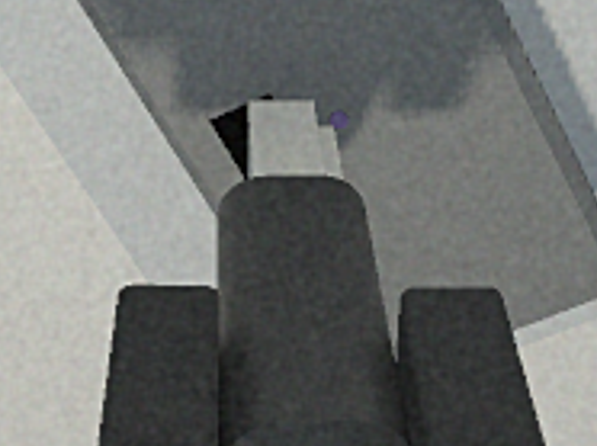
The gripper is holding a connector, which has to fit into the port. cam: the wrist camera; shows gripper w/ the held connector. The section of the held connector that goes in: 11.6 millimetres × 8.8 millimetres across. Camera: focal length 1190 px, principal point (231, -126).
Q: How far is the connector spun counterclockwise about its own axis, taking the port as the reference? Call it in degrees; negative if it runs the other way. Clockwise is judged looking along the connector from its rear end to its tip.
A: -27

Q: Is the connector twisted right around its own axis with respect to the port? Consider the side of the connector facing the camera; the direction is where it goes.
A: Yes

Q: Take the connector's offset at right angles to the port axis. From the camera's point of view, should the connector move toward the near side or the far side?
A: Toward the far side.

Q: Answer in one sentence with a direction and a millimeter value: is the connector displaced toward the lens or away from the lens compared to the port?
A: It is displaced 2.6 mm toward the lens.

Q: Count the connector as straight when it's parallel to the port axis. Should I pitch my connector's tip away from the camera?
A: Yes.

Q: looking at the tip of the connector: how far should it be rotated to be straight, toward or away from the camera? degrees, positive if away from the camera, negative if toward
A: +2°

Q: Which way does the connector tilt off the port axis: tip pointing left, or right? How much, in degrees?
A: 1 degree left
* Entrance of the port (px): (265, 150)
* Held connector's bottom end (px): (279, 146)
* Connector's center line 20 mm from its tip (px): (293, 285)
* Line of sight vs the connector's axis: 37 degrees
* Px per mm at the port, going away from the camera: 7.8
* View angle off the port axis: 35 degrees
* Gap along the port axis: 3.1 mm
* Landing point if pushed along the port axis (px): (278, 129)
